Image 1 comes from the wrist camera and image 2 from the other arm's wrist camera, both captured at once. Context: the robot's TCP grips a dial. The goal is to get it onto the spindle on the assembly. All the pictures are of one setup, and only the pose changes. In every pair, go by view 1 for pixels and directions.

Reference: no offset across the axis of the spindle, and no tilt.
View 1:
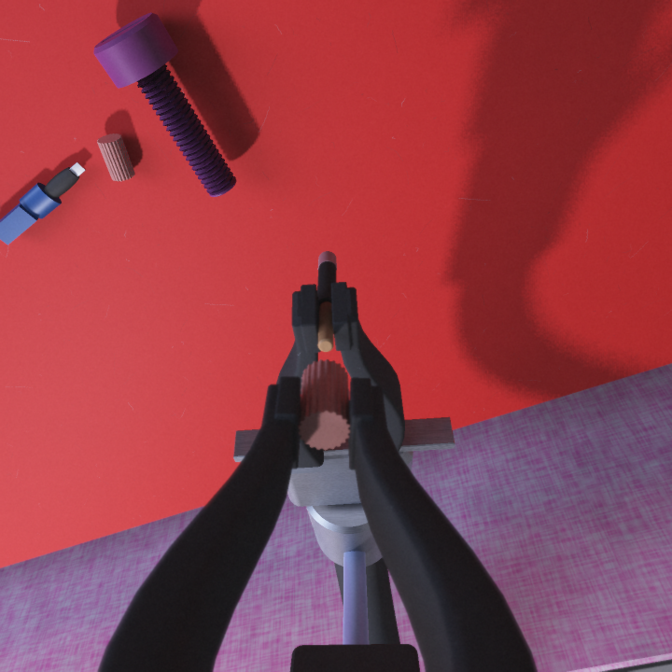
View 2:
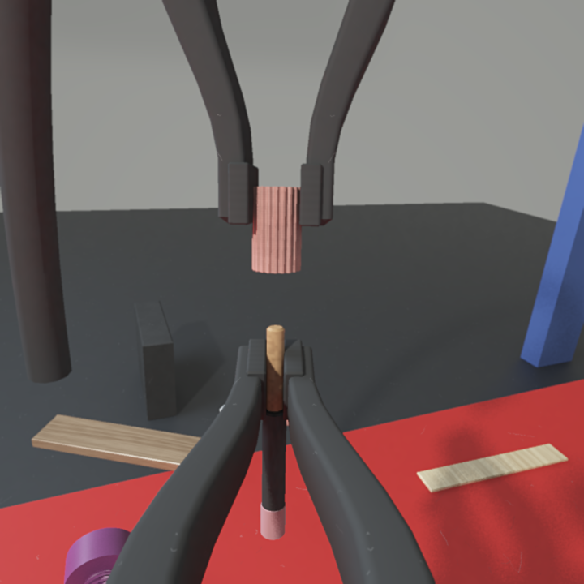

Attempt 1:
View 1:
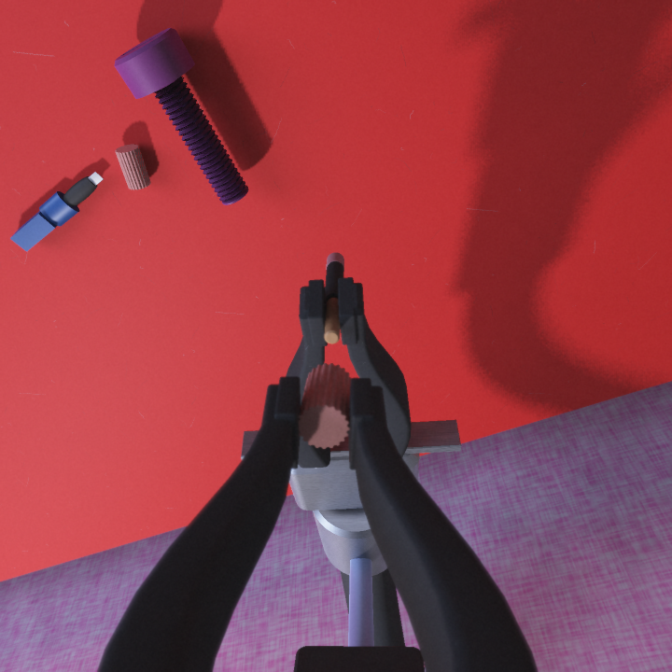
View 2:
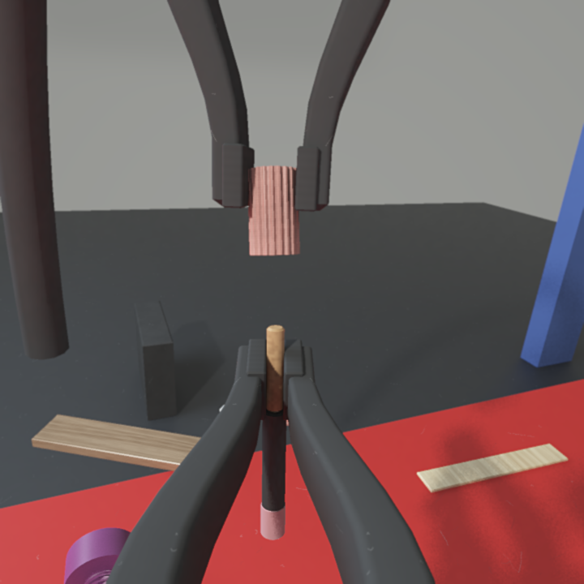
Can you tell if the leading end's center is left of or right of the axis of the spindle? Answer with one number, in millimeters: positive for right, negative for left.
-0.1
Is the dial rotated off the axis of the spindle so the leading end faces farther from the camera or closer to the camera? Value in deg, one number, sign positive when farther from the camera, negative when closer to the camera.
+5
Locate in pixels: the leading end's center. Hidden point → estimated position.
[329, 383]

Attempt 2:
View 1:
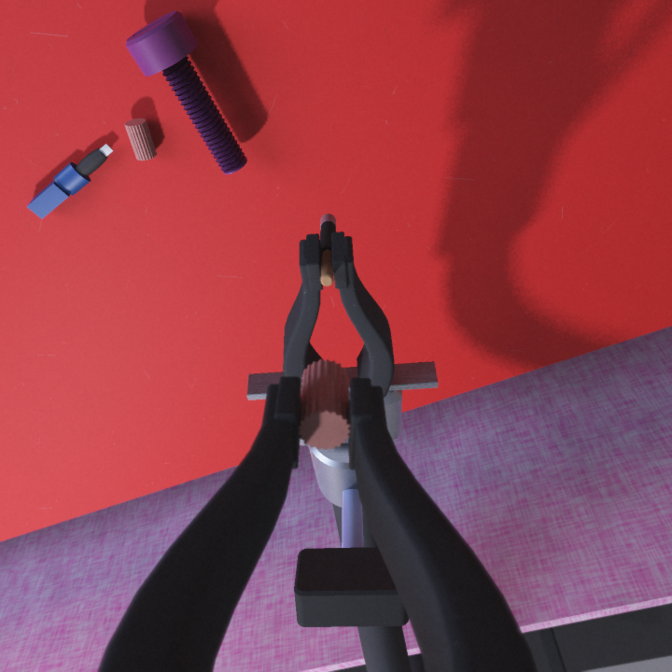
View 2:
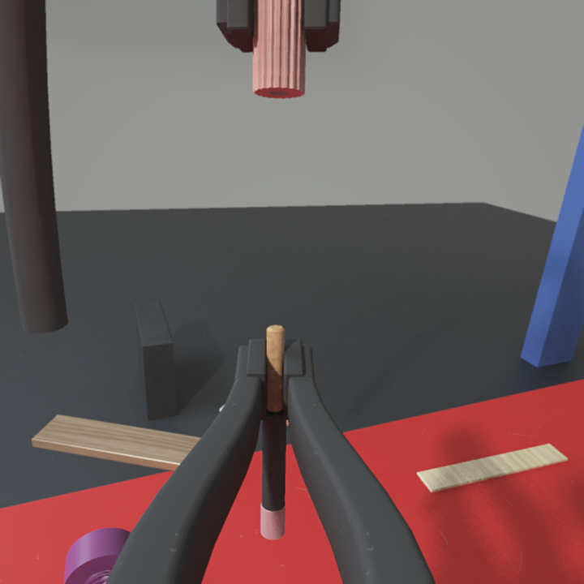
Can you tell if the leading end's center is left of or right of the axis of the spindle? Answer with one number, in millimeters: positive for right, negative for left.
0.0
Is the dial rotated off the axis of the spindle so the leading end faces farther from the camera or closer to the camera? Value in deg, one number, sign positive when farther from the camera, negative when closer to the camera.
0
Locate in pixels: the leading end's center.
[325, 378]

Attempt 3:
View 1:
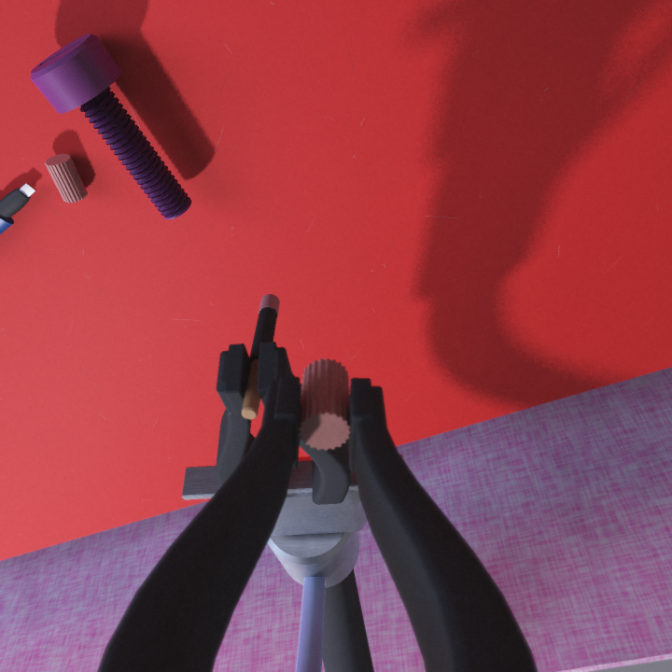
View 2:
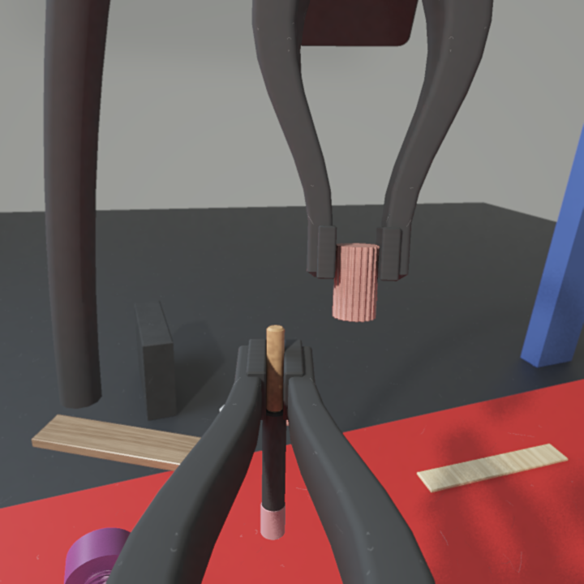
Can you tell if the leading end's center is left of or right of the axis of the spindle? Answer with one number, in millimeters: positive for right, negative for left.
+22.8
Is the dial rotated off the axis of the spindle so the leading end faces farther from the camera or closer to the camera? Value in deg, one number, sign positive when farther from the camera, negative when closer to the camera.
0
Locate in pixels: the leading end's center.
[325, 376]

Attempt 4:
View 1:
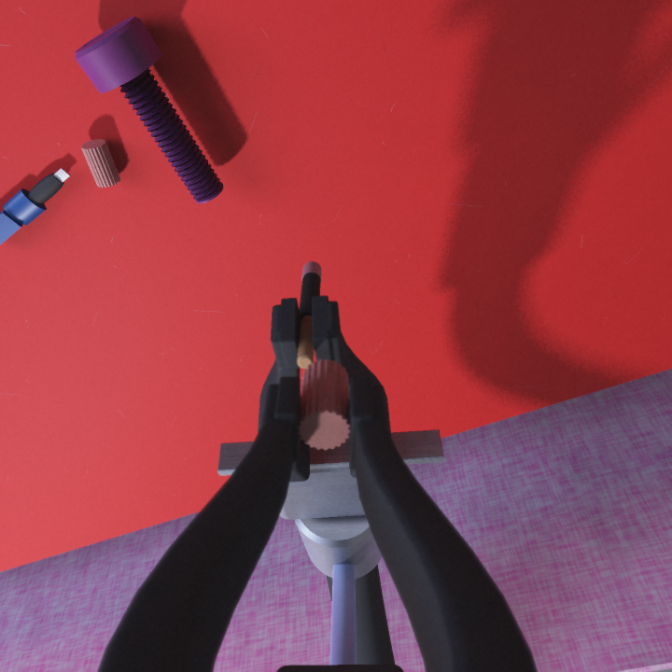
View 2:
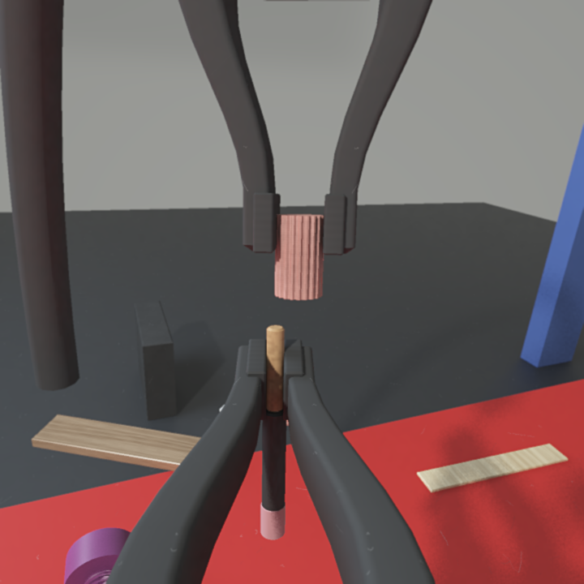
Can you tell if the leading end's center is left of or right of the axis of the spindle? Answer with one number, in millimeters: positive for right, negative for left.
+6.6
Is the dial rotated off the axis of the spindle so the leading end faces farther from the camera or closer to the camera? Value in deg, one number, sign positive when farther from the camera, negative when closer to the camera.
0
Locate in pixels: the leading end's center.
[325, 378]
